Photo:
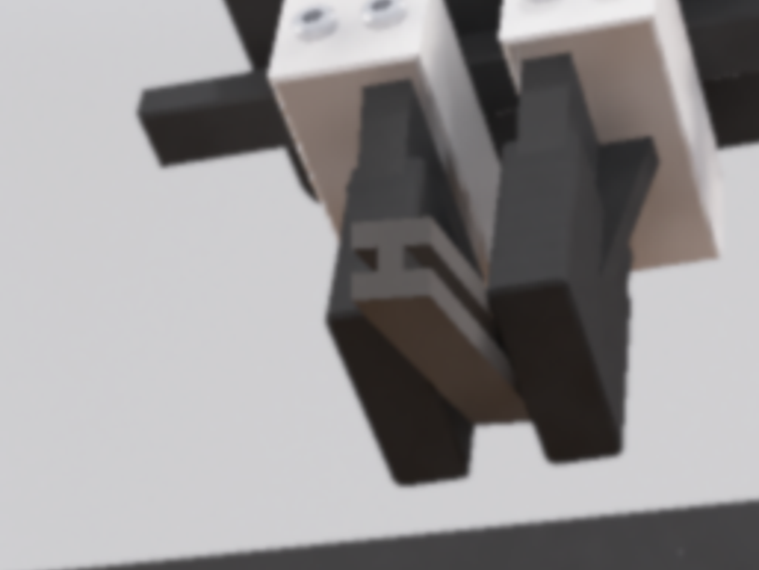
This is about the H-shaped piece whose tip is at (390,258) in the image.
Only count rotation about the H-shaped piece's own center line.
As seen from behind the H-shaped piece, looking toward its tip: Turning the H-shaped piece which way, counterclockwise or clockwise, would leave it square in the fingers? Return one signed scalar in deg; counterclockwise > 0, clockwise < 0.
-5
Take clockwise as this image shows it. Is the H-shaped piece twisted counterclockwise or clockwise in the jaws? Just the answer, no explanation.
Clockwise
